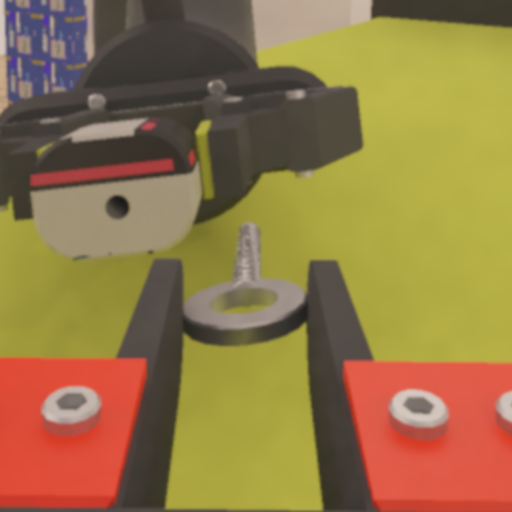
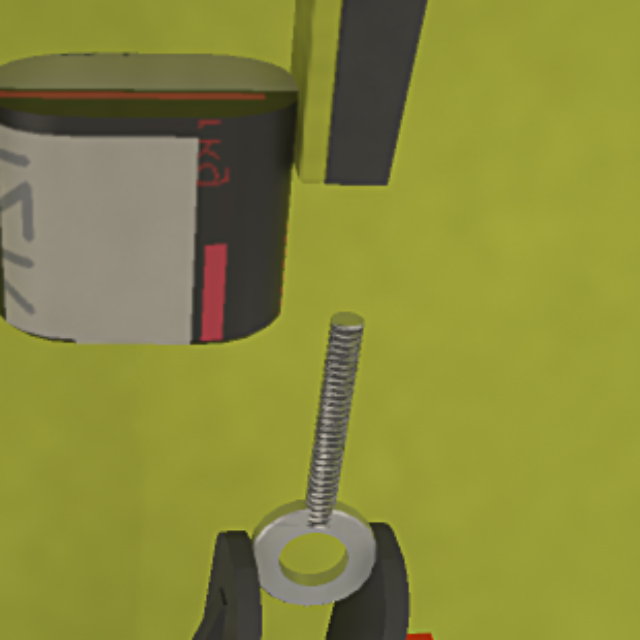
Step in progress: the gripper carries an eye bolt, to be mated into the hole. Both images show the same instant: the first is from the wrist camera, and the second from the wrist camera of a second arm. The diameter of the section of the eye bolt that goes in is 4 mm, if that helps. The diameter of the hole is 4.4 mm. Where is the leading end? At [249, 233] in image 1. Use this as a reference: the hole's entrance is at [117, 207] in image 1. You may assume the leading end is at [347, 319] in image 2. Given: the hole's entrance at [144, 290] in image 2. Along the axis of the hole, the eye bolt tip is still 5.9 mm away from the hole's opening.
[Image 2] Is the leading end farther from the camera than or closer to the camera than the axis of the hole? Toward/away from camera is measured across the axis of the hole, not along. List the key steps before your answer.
Image 2: leading end at [347, 319], hole at [144, 290]
Image 1: leading end at [249, 233], hole at [117, 207]
Let g be the gap along the axis, d the offset away from image 2's camera, and s the offset to the right in image 2
s ≈ 22.2 mm
In image 2 it looks 2.9 mm out along the axis: 0.91 g - 0.42 d + 0.04 s = 2.9
In image 1 it looks 20.4 mm across the axis (right is positive): 0.78 d + 0.63 s = 20.4
Solving: g = 6.0 mm, d = 8.2 mm
Answer: farther

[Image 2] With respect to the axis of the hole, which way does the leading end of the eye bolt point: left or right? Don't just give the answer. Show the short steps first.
Leading end at [347, 319]
30 mm back along its center line: [316, 528]
If it were straight, that would be at [323, 534]
The difference has a component of 7.0 px left
At about 8.04 px/mm, that's 7.0 / 8.04 = 0.9 mm
Its rear end leans asin(0.9 / 30) = 2° that way, so its leading end points right
Answer: right

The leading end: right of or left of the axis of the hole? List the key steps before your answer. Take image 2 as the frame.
Leading end at [347, 319], hole at [144, 290]
Gap along the axis ≈ 5.9 mm
Pushed straight in, it lands at [353, 270]
Its miss has a component of 206.9 px right
Scale that way ≈ 9.31 px/mm
Offset = 206.9 / 9.31 = 22.2 mm
Answer: right

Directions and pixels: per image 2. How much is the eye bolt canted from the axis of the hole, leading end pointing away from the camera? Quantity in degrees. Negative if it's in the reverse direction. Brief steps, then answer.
Leading end at [347, 319]
30 mm back along its center line: [316, 528]
If it were straight, that would be at [323, 534]
The difference has a component of 5.2 px farther from the camera
At about 4.7 px/mm, that's 5.2 / 4.7 = 1.1 mm
Its rear end leans asin(1.1 / 30) = 2° that way, so its leading end points closer to the camera
Answer: -2
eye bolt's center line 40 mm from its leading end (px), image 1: [243, 328]
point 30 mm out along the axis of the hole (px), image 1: [82, 251]
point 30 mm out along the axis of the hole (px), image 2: [141, 520]
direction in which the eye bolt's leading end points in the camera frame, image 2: [0.03, -0.84, -0.55]
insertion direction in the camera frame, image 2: [0.00, -0.86, -0.51]
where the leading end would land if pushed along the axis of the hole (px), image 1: [249, 225]
